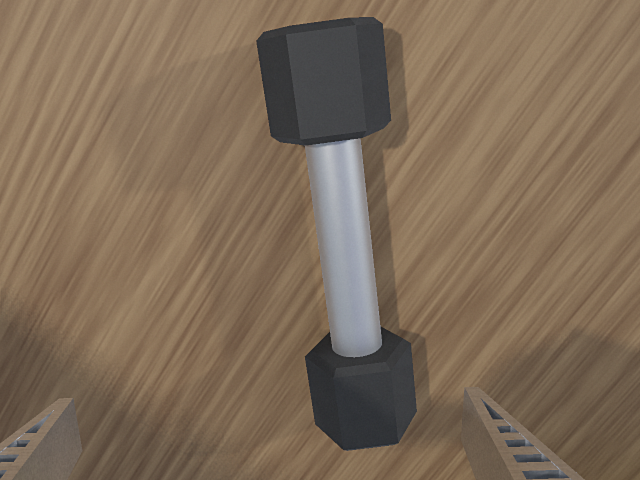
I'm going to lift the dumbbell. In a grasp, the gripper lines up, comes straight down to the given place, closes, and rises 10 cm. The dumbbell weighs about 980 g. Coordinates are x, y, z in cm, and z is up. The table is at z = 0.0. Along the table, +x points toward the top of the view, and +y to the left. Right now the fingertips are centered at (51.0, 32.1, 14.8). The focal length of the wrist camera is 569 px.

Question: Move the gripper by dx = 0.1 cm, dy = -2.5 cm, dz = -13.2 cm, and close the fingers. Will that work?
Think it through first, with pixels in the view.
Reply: Open fingertips: (240, 246) and (441, 241)
Their height above the table: 1.6 cm
Way in: clear.
The fingers overlap it by 1.8 cm from their tips.
Width at the pads: 2.5 cm
Once gripped, the pads press on it about 5° from head-on.
Weight: about 980 g
Center of mass: (345, 246), 0.1 cm horizontally from the middle of where it's gripped
The pads can hold that.
Answer: Yes.
